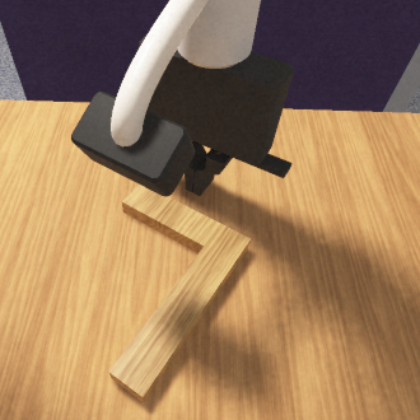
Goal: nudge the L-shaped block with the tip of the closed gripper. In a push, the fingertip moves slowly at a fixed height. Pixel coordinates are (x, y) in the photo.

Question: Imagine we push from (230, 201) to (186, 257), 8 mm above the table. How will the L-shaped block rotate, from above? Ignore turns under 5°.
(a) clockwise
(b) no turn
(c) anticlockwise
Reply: b

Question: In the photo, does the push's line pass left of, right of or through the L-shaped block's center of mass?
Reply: Through it

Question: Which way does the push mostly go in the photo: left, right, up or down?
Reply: down
